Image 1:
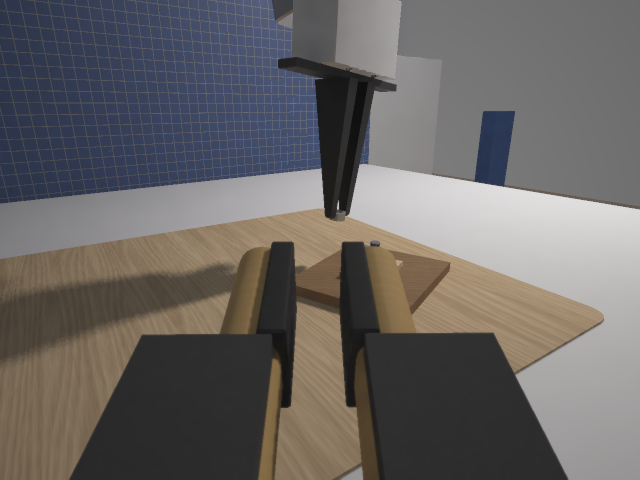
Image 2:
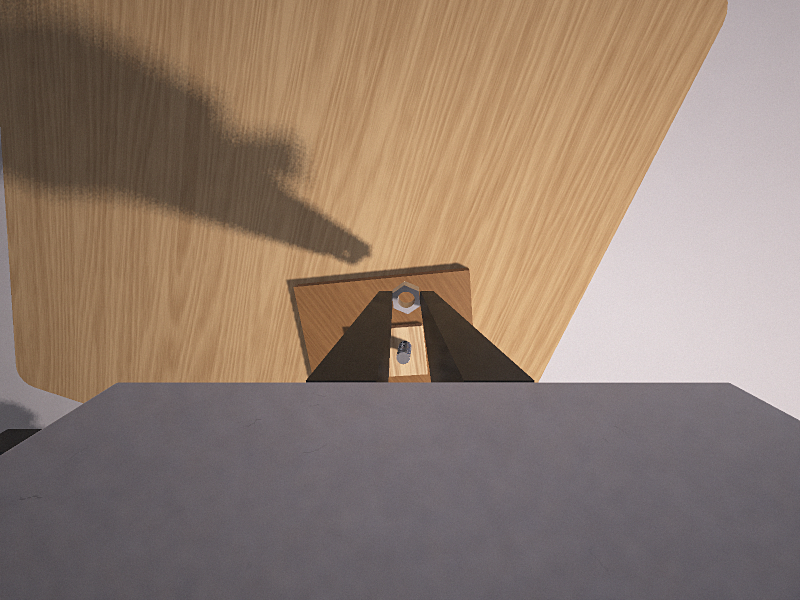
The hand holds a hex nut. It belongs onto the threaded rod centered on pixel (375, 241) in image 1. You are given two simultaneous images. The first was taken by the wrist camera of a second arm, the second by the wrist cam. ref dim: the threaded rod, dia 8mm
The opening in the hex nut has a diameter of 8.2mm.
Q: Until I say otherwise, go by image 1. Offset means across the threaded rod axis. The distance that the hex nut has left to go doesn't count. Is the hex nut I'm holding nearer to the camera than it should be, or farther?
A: It's farther than it should be.

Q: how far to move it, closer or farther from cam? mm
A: closer, 25 mm

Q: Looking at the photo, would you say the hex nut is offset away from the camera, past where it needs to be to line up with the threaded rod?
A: Yes

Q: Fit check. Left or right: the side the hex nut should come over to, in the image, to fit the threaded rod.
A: Right
